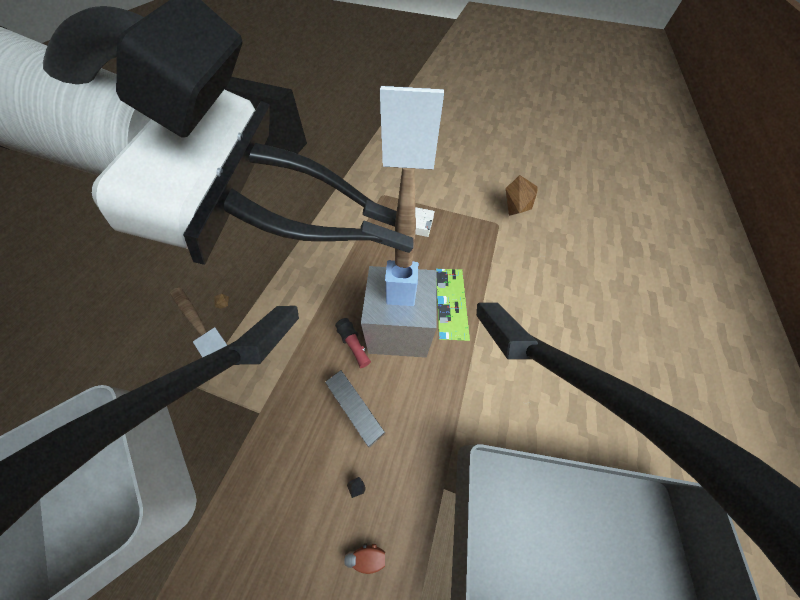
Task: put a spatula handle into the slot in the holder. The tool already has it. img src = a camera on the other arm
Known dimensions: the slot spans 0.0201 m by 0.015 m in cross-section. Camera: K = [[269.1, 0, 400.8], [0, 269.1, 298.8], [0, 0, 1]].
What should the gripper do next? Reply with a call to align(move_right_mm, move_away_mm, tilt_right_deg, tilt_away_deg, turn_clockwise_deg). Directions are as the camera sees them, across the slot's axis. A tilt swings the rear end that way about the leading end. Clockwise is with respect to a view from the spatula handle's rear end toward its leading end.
align(-1.1, 0.6, 0, 0, 0)

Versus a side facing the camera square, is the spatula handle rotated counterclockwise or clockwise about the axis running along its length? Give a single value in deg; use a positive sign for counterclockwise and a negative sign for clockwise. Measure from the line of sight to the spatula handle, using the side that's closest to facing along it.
-1
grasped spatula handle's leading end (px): [403, 264]
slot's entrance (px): [402, 271]
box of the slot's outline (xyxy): [391, 265, 412, 278]
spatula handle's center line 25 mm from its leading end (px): [404, 246]
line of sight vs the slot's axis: 36°
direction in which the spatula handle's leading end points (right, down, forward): [-0.02, 0.49, 0.87]
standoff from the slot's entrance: 11.3 mm
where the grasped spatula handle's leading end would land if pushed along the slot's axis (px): [403, 272]
